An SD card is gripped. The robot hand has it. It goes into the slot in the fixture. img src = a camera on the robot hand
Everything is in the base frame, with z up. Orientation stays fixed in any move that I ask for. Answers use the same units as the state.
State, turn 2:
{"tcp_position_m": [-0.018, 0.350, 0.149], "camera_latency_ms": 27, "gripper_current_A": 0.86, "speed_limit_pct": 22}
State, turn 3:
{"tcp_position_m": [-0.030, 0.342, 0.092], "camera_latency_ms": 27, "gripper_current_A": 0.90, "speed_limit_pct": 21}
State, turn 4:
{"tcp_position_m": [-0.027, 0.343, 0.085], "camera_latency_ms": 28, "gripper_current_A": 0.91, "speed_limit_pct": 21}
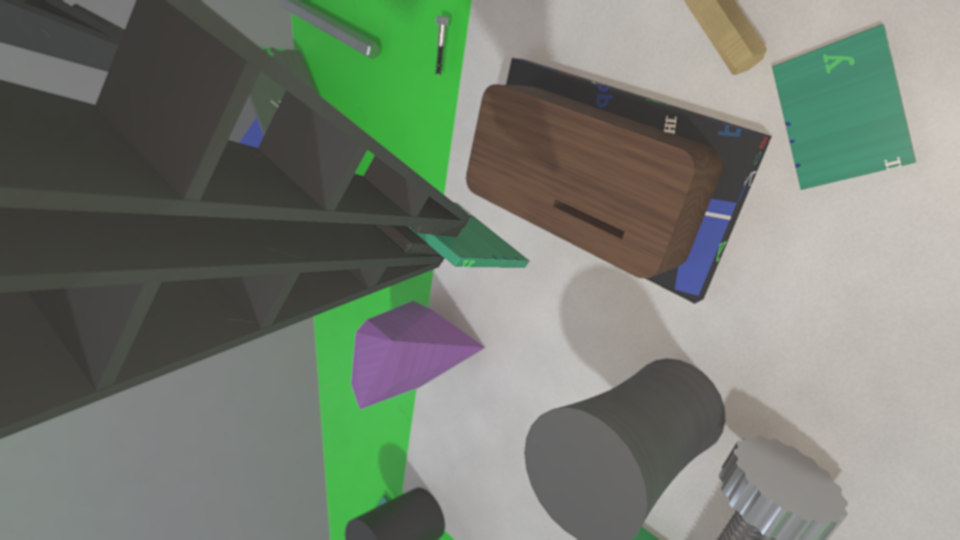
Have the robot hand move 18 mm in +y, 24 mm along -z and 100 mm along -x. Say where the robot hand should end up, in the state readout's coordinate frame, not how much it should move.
[-0.127, 0.361, 0.061]
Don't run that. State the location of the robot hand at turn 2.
[-0.018, 0.350, 0.149]
